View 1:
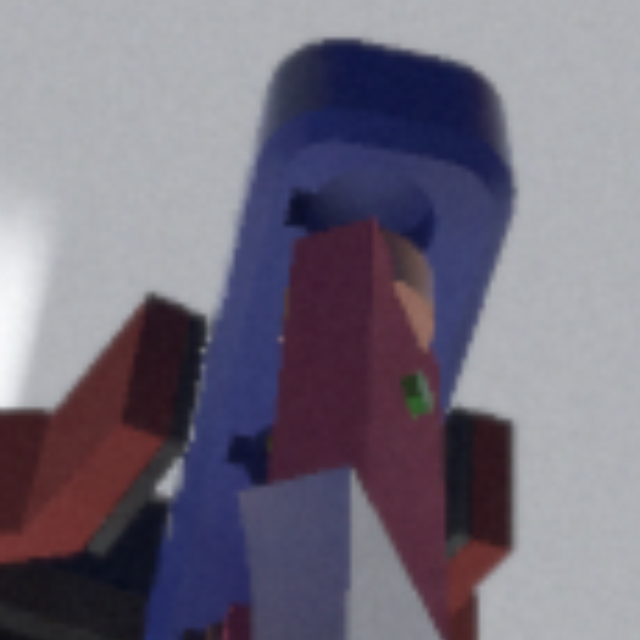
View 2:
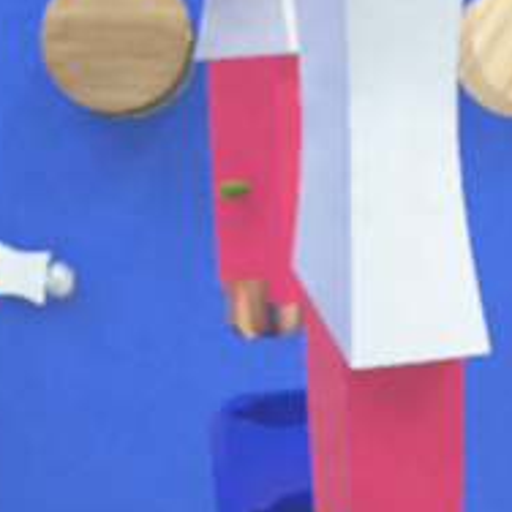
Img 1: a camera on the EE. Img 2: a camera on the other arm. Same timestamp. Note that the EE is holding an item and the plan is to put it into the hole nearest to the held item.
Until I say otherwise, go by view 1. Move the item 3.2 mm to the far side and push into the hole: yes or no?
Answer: No. Roll the item 33 degrees clockwise, as seen from its rear end. Then make that move, and push it straight in.
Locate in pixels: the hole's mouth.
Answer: [370, 223]
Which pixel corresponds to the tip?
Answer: [369, 266]
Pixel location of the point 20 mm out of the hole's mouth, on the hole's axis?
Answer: [368, 359]
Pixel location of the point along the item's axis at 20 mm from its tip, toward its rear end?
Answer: [364, 419]
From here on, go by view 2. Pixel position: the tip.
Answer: [272, 328]
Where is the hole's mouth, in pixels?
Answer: [284, 410]
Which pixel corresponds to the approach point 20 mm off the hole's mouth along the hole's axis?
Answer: [276, 276]
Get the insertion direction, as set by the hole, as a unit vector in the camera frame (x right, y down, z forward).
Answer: [0.02, 1.00, 0.04]
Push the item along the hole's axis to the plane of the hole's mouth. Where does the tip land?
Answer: [276, 402]
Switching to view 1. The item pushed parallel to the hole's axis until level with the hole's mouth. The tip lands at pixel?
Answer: [370, 193]
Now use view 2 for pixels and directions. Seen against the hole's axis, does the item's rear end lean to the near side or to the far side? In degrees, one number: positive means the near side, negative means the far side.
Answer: 0
